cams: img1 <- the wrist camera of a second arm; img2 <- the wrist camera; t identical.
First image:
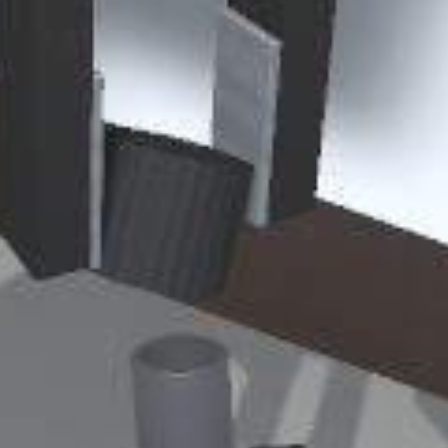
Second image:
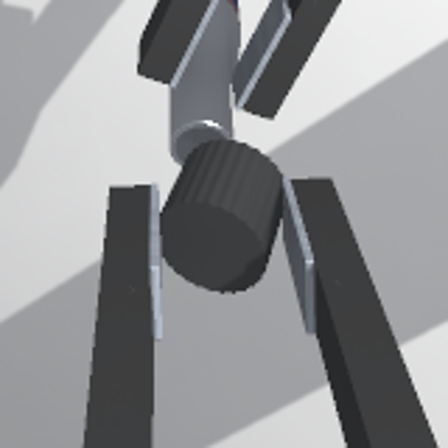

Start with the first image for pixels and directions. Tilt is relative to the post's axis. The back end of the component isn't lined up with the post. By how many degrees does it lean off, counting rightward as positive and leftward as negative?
+17°
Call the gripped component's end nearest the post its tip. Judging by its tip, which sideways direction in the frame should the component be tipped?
Right
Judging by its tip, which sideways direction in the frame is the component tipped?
Left
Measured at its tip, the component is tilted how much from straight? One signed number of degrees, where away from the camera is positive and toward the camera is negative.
-6°
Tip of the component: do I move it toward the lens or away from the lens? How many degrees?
Away from the lens, 6°
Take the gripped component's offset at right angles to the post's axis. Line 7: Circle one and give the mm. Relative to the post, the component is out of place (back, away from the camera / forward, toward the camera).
Forward, toward the camera, 6.1 mm
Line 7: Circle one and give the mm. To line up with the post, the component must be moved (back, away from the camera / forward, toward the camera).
Back, away from the camera, 6.1 mm
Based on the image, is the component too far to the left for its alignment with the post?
Yes
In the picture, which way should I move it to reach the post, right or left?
right
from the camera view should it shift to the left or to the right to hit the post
to the right
